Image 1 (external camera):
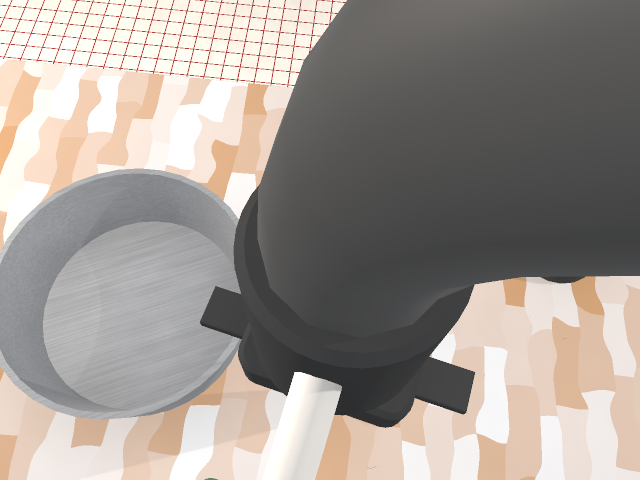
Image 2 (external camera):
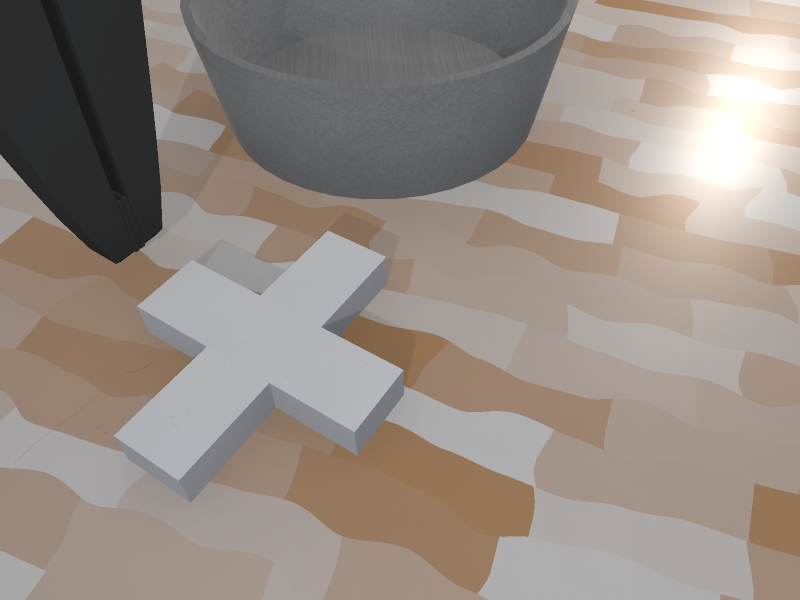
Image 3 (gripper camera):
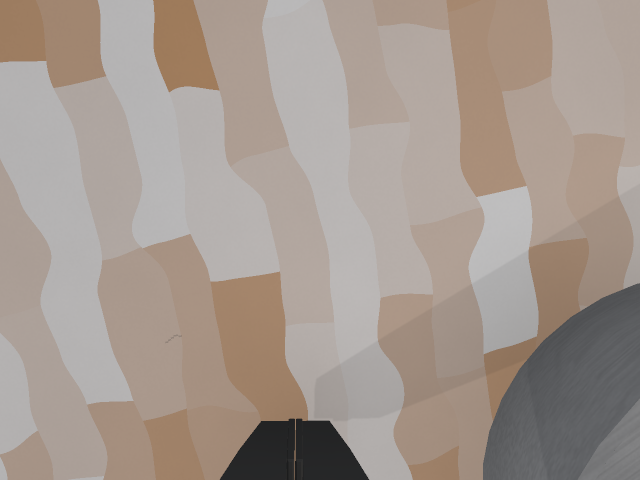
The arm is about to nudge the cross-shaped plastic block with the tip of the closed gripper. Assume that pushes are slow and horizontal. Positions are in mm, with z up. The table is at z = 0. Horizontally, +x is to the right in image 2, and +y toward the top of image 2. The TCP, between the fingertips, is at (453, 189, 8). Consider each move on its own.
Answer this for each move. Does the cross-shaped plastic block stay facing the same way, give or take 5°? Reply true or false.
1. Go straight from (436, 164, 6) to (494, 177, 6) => false
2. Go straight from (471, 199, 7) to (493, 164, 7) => false
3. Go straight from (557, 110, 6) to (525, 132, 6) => true
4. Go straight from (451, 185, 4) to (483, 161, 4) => true
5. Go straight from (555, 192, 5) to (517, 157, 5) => true
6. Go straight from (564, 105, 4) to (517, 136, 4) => true
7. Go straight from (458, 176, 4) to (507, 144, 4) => true
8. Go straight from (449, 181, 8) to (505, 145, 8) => true
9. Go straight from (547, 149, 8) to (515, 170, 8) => false
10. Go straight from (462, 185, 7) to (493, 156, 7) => true
